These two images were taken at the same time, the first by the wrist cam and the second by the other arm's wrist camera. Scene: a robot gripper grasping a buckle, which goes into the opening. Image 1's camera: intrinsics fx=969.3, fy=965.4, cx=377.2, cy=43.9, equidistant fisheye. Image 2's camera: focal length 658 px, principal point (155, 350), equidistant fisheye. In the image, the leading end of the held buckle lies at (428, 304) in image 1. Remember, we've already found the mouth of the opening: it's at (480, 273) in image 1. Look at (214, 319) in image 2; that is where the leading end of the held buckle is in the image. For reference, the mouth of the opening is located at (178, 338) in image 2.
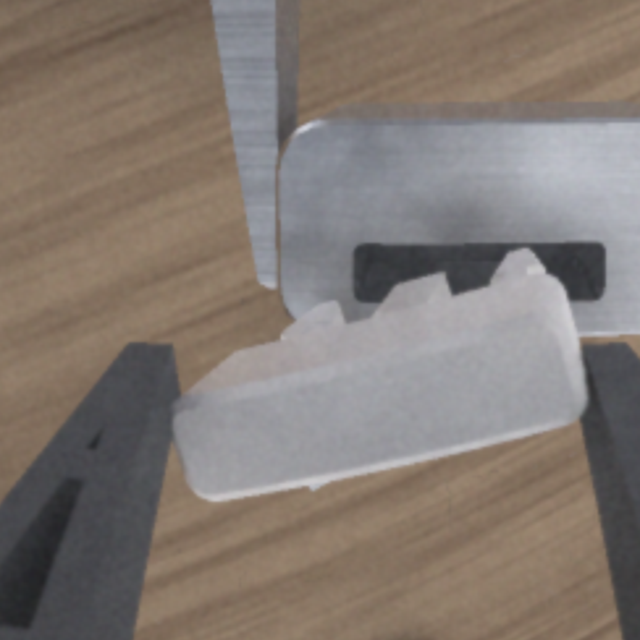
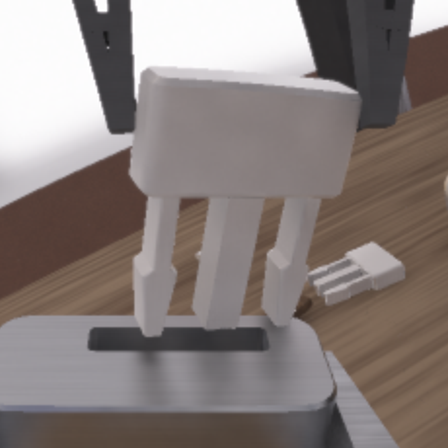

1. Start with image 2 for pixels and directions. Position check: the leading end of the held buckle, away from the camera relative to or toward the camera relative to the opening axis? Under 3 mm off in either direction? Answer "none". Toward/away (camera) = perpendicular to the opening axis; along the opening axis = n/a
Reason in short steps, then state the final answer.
Image 2: leading end at (214, 319), opening at (178, 338)
Image 1: leading end at (428, 304), opening at (480, 273)
Let g be the gap along the axis, d the offset away from image 2's camera, and s the offset to the right in image 2
s ≈ 6.4 mm
In image 2 it looks 3.7 mm out along the axis: 0.84 g + 0.54 d - 0.02 s = 3.7
In image 1 it looks 2.4 mm out along the axis: 0.23 g + 0.93 d - 0.28 s = 2.4
Solving: g = 2.0 mm, d = 4.0 mm
Answer: Away
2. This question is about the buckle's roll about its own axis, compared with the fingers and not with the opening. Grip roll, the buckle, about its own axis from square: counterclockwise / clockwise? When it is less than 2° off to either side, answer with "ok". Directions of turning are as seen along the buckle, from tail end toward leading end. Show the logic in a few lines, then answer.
Across its leading end, its midline runs from (139, 325) to (282, 314)
Square in the fingers, that would run from (136, 312) to (289, 327)
So it's rolled about 17° counterclockwise
Answer: Counterclockwise
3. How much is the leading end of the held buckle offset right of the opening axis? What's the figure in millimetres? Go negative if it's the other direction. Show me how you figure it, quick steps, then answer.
Leading end at (214, 319), opening at (178, 338)
Gap along the axis ≈ 1.9 mm
Pushed straight in, it lands at (213, 328)
Its miss has a component of 34.7 px right
Scale that way ≈ 5.42 px/mm
Offset = 34.7 / 5.42 = 6.4 mm
Answer: 6.4
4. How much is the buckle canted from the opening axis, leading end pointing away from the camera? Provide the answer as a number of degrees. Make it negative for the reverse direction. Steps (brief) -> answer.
Leading end at (214, 319)
30 mm back along its center line: (242, 167)
If it were straight, that would be at (221, 164)
The difference has a component of 1.5 px toward the camera
At about 1.87 px/mm, that's 1.5 / 1.87 = 0.8 mm
Its tail end leans asin(0.8 / 30) = 2° that way, so its leading end points away from the camera
Answer: 2
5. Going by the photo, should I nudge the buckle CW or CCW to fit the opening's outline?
Nudge it 17° CW.
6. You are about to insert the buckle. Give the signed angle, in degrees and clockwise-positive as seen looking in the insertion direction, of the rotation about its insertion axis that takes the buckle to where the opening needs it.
+17°
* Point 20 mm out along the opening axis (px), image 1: (489, 313)
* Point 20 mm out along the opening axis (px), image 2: (180, 238)
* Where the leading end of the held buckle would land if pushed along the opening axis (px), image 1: (428, 300)
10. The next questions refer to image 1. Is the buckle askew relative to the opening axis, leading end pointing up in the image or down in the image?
Down
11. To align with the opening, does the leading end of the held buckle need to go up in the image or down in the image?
Up
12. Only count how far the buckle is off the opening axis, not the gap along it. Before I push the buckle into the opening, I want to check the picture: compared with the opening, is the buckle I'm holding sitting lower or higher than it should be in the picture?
lower
